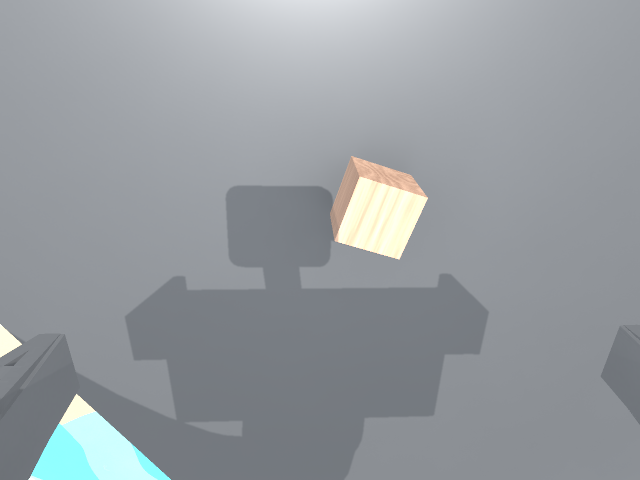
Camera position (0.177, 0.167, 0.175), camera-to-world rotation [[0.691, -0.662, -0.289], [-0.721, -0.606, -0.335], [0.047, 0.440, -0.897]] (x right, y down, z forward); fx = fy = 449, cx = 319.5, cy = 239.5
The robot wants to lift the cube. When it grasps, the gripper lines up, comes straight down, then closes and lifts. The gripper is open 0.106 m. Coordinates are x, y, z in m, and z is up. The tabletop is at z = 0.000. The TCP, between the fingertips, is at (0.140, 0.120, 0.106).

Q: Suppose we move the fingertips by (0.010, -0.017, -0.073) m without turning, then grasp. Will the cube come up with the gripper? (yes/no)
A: no

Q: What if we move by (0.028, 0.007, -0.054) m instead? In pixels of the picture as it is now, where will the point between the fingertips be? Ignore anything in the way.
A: (381, 155)

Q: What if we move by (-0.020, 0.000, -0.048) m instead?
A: (286, 288)

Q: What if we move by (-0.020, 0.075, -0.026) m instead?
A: (10, 138)

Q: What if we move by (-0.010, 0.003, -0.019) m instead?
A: (301, 322)

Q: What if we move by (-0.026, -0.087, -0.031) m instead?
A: (464, 472)

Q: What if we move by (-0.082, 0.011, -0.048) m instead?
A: (139, 384)

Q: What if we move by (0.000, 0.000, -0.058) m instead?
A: (329, 231)

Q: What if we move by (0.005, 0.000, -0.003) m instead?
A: (366, 329)
